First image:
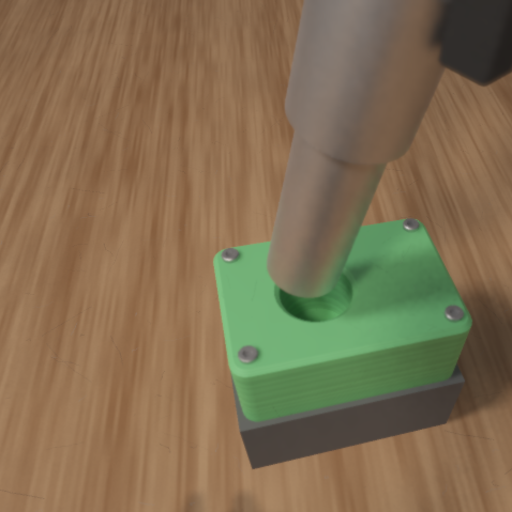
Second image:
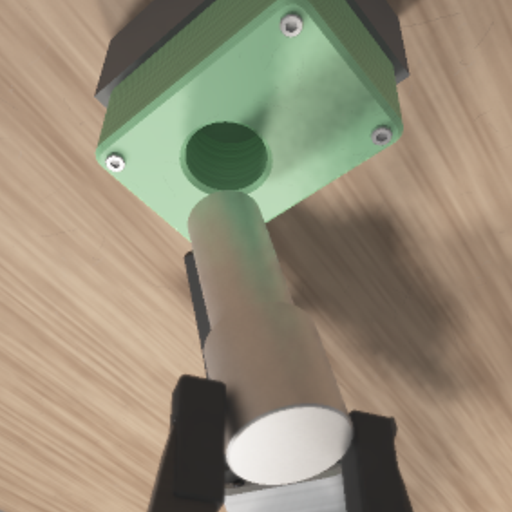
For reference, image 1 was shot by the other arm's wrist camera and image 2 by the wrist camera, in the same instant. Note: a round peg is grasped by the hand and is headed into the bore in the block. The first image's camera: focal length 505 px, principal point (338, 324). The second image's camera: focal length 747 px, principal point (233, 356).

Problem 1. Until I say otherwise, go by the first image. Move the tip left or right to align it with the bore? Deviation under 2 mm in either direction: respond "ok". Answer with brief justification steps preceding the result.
Tip at (303, 267), bore at (315, 289)
Gap along the axis ≈ 16.3 mm
Pushed straight in, it lands at (305, 306)
Its miss has a component of 10.9 px left
Scale that way ≈ 3.46 px/mm
Offset = 10.9 / 3.46 = 3.2 mm
Answer: right
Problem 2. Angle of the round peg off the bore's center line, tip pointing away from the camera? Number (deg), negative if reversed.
3
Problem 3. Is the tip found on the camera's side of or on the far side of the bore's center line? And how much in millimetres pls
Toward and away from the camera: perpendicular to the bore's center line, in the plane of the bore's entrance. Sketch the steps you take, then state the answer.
The first image: tip at (303, 267), bore at (315, 289)
The second image: tip at (224, 222), bore at (226, 160)
Let g be the gap along the axis, d the offset away from the first image's camera, and s the offset to the right in the first image
s ≈ -3.2 mm
In the first image it looks 5.6 mm out along the axis: 0.64 g + 0.77 d + 0.01 s = 5.6
In the second image it looks 15.2 mm out along the axis: 0.59 g - 0.66 d - 0.46 s = 15.2
Solving: g = 16.3 mm, d = -6.2 mm
Answer: camera's side, 6.2 mm
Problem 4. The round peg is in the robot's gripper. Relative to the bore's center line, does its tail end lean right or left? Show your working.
Tip at (303, 267)
50 mm back along its center line: (358, 93)
If it were straight, that would be at (293, 79)
The difference has a component of 64.4 px right
At about 5.55 px/mm, that's 64.4 / 5.55 = 11.6 mm
Its tail end leans asin(11.6 / 50) = 13° that way, so its tip points left
Answer: right
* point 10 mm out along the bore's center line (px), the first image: (315, 265)
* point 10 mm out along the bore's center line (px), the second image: (224, 184)
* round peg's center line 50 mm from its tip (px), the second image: (266, 362)
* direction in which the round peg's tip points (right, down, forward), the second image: [-0.18, -0.72, 0.67]
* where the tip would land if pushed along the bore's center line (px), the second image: (227, 182)
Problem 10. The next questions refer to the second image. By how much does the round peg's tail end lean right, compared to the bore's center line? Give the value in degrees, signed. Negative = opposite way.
13
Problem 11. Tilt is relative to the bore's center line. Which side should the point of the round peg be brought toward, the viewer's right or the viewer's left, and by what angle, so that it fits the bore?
The viewer's right, 13°
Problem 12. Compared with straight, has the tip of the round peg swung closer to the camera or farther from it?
farther
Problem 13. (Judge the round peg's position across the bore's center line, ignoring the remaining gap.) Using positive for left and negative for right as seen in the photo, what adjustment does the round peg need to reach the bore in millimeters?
+0.9 mm
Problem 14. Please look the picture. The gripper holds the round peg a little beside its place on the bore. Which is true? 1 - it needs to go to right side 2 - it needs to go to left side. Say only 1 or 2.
2
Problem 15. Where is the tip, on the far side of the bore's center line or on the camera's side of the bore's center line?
far side
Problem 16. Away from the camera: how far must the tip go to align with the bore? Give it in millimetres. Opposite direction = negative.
-6.9
